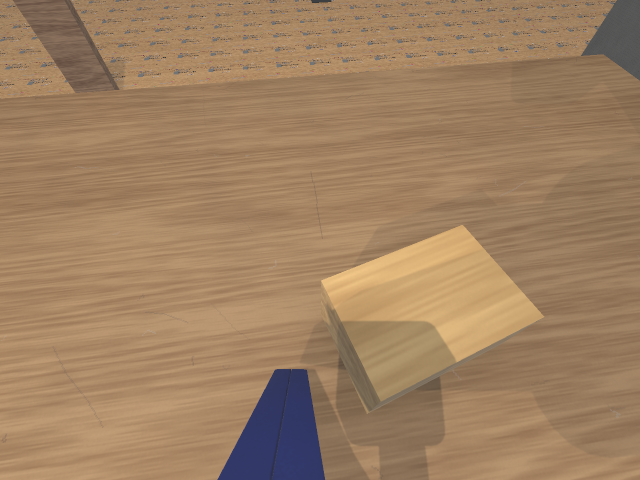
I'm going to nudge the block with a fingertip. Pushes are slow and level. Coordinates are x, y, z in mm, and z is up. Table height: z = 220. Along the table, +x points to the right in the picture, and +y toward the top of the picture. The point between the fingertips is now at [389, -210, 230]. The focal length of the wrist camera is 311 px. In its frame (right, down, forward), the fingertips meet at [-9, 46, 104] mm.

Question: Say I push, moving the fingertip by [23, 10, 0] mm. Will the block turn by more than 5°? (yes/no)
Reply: no

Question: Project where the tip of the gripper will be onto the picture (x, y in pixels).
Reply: [356, 346]

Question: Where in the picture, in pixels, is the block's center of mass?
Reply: [416, 315]
